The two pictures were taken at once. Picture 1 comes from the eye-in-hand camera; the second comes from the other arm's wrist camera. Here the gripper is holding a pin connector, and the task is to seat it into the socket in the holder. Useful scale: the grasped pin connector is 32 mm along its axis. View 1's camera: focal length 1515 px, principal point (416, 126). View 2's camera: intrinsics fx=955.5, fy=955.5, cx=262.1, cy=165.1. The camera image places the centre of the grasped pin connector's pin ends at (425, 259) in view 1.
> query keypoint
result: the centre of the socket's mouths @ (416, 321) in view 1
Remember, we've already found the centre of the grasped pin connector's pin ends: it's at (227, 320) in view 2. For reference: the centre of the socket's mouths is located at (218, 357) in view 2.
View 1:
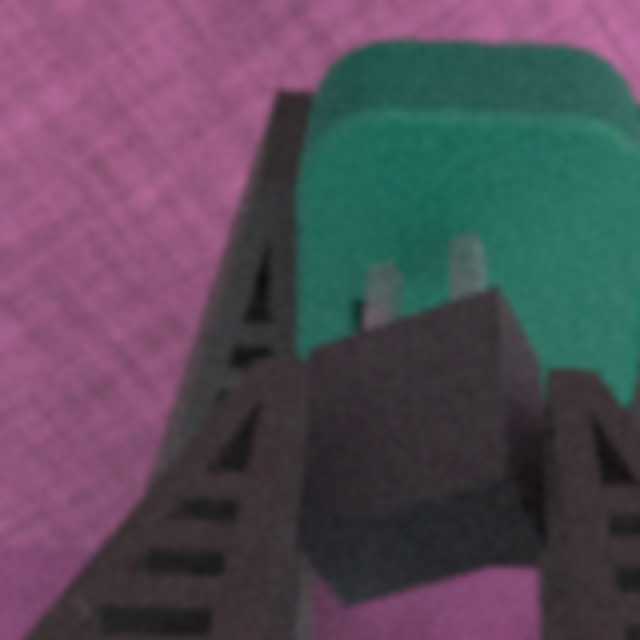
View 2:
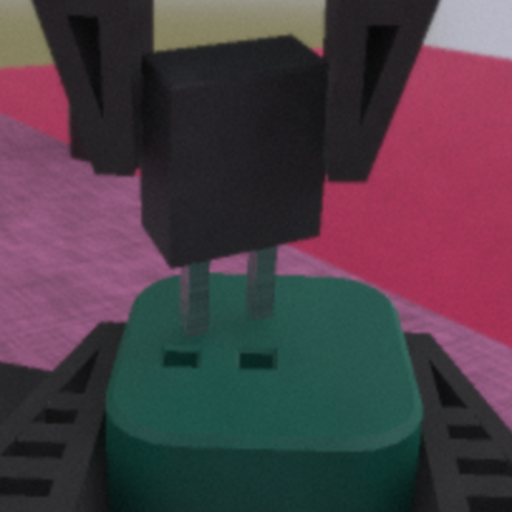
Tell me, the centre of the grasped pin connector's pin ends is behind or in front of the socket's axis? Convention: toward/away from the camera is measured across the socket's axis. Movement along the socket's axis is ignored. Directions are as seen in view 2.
Behind

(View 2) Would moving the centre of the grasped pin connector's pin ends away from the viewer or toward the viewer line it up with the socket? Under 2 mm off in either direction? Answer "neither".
Toward

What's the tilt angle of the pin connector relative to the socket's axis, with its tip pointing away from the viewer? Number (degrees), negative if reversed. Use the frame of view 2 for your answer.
9

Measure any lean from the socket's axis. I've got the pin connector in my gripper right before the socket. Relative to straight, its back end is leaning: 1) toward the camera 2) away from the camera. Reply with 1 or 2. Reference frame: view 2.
1

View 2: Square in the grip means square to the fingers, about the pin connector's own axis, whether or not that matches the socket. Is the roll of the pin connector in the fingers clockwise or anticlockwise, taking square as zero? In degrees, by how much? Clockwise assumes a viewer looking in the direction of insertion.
Anticlockwise, 26 deg

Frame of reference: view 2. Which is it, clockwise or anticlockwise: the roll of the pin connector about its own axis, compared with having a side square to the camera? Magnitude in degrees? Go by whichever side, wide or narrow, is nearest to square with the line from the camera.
Anticlockwise, 24 deg

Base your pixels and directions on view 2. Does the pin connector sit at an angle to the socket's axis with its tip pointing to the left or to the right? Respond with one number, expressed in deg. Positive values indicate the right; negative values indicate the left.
-1

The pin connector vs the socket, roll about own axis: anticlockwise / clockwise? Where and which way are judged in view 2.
Anticlockwise

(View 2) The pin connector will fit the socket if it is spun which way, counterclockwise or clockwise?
clockwise
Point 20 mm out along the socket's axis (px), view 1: (410, 462)
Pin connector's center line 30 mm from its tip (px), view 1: (422, 527)
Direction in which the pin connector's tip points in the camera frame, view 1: [0.01, -0.58, 0.81]
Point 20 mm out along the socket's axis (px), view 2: (221, 180)
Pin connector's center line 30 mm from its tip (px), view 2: (235, 74)
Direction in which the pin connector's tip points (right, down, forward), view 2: [-0.04, 0.88, 0.47]
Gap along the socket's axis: 0.6 mm
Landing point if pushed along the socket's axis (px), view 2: (227, 324)
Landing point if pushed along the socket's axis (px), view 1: (426, 256)
